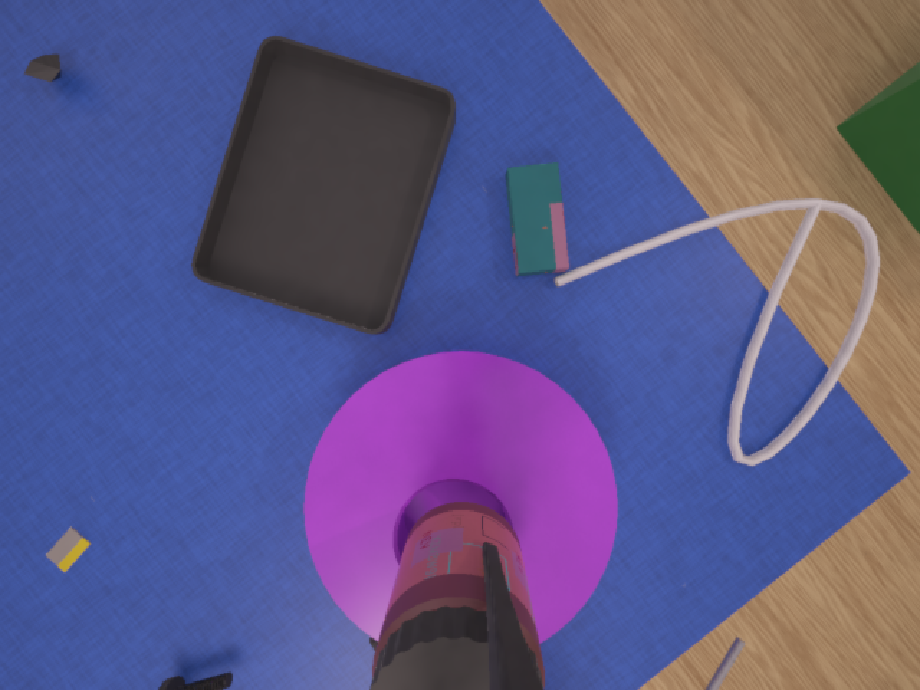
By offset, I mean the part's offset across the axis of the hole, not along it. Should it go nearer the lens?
Yes
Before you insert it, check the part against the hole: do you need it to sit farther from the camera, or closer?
Closer
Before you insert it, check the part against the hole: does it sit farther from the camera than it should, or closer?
Farther
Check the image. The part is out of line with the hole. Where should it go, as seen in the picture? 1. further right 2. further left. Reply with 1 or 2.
2
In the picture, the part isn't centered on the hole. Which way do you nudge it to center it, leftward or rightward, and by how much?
Leftward, 4.9 mm
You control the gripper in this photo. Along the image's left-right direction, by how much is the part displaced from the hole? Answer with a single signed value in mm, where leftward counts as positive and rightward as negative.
-4.9 mm
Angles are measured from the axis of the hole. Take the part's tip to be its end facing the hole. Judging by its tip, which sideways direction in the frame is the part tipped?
Right
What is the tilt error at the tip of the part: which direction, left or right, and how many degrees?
Right, 2.1°
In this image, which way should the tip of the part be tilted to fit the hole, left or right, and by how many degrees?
Left, 2.1 degrees
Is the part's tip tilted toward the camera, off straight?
Yes.
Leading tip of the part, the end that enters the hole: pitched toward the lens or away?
Toward the lens
